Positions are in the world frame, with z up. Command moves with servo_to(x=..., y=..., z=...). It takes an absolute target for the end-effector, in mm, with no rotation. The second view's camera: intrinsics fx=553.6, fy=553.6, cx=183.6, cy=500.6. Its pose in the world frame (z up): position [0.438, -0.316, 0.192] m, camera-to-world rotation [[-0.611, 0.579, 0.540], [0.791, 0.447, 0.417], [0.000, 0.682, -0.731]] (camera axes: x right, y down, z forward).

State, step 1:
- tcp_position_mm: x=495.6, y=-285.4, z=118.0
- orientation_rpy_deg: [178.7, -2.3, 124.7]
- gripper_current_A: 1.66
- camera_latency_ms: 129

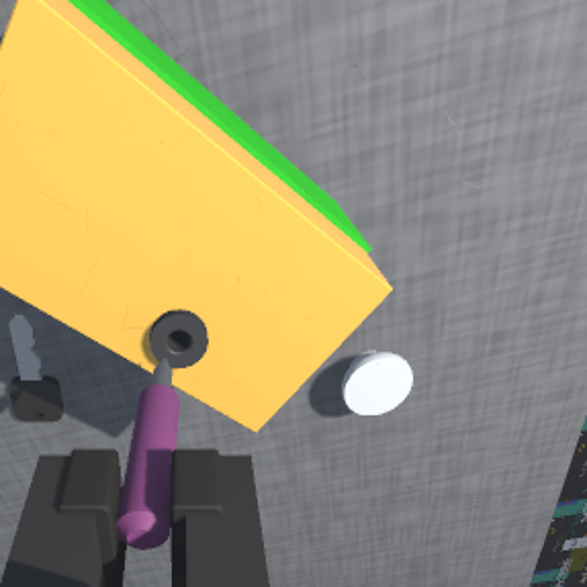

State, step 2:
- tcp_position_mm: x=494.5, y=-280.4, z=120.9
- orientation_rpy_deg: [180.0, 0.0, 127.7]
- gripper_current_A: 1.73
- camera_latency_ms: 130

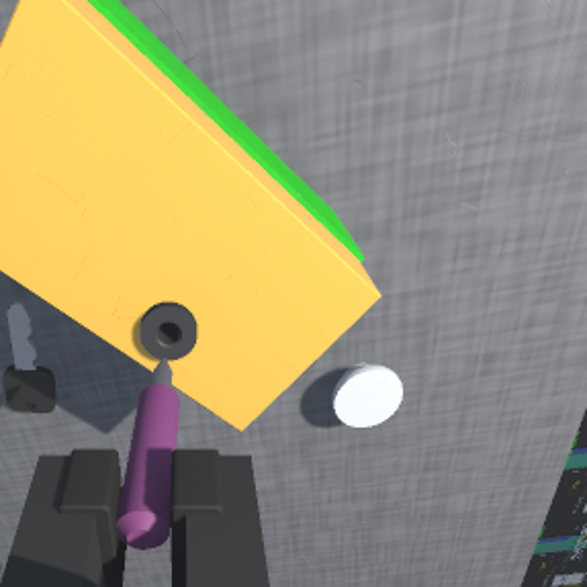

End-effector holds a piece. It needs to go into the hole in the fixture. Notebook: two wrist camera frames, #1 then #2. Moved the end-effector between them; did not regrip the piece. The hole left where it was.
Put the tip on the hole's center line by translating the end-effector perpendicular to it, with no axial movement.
servo_to(x=492.3, y=-281.1, z=120.9)
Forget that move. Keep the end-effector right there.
servo_to(x=494.5, y=-280.4, z=120.9)
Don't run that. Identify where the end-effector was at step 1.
x=495.6, y=-285.4, z=118.0
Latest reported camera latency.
130 ms
